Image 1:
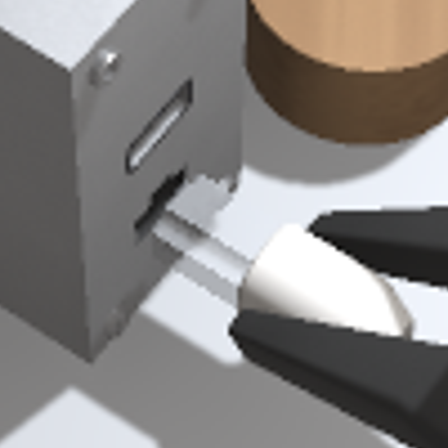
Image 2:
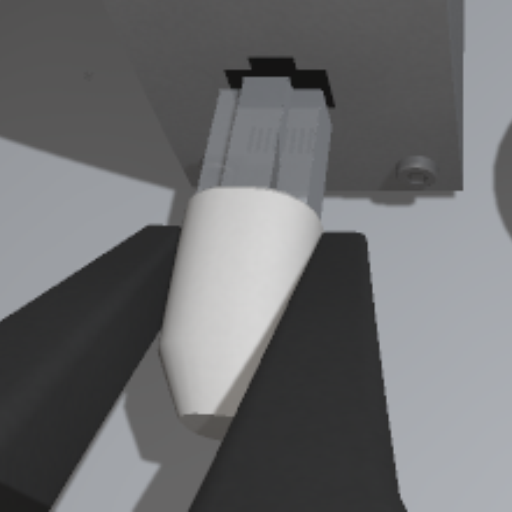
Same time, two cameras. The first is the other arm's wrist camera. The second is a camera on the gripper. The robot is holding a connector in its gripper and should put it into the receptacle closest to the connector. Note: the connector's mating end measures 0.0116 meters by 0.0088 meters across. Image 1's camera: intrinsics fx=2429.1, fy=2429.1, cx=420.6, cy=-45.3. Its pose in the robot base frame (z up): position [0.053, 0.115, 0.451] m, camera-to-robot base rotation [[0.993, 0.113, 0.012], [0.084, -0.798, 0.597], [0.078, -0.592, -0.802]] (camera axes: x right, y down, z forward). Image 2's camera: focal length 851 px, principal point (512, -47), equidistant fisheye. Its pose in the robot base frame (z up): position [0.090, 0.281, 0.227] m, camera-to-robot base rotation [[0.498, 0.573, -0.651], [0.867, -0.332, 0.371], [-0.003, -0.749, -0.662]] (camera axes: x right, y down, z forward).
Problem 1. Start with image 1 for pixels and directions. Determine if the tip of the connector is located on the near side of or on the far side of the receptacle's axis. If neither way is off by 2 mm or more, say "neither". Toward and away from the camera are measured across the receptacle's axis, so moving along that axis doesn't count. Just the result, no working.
neither
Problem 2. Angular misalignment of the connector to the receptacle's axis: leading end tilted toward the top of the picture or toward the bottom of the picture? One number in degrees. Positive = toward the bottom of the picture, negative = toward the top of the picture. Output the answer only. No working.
0
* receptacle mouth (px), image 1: (161, 205)
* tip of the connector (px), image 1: (175, 214)
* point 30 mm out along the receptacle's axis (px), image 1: (338, 315)
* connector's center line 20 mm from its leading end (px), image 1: (293, 286)
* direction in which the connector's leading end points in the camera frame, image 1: [-0.84, -0.47, 0.26]
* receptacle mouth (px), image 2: (280, 89)
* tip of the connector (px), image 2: (276, 106)
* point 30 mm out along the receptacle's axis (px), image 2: (239, 333)
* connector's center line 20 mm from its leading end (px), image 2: (250, 264)
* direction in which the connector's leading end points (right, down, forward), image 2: [-0.04, -0.66, 0.75]
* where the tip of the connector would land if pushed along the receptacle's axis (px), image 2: (280, 89)
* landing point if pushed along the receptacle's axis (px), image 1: (161, 205)
